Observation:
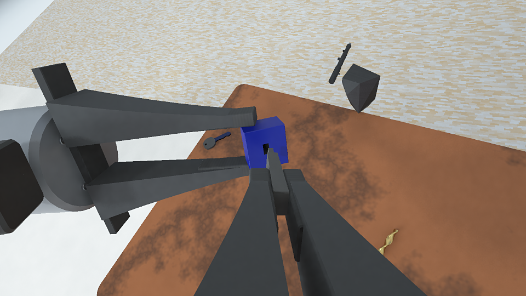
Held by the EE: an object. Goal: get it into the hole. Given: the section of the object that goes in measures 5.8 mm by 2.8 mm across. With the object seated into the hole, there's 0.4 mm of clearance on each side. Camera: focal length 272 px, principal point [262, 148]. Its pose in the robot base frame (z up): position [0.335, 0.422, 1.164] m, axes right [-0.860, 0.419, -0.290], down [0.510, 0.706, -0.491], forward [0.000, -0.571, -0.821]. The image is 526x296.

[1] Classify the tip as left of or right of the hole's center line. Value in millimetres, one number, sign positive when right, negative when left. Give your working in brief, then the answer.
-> Tip at [270, 152], hole at [266, 149]
Gap along the axis ≈ 9.9 mm
Pushed straight in, it lands at [265, 146]
Its miss has a component of 0.5 px left
Scale that way ≈ 1.68 px/mm
Offset = 0.5 / 1.68 = 0.3 mm
Answer: -0.3
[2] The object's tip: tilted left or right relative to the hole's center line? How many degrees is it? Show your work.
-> Tip at [270, 152]
50 mm back along its center line: [279, 200]
If it were straight, that would be at [302, 204]
The difference has a component of 22.9 px left
At about 2.54 px/mm, that's 22.9 / 2.54 = 9.0 mm
Its rear end leans asin(9.0 / 50) = 10° that way, so its tip points right
Answer: right, 10 deg
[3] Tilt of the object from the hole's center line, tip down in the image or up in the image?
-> down
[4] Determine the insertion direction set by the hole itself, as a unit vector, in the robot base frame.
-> [0.00, -0.88, -0.48]
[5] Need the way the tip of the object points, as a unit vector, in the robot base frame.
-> [-0.13, -0.79, -0.59]
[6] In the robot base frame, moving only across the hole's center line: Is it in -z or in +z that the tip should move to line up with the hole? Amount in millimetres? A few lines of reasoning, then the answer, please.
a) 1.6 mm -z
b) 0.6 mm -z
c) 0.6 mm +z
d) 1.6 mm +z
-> Move right ≈ 0.3 mm, along [-0.88, 0.23, -0.41]
Move down in the image ≈ 1.9 mm, along [0.47, 0.43, -0.77]
z: 0.3 × -0.41 + 1.9 × -0.77 = -1.6 mm
Answer: a
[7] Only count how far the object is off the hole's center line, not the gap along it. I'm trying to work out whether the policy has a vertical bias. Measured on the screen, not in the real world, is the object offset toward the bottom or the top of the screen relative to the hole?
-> Top
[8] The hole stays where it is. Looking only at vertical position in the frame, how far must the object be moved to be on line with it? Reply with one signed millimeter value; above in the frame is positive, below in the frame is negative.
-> -1.9 mm
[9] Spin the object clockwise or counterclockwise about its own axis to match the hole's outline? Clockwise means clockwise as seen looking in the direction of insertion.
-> counterclockwise
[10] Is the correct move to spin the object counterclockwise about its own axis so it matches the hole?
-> yes
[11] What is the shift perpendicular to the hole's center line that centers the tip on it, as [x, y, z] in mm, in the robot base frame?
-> [0.6, 0.9, -1.6]
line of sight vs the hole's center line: 27 deg
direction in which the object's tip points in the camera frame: [-0.05, -0.34, 0.94]
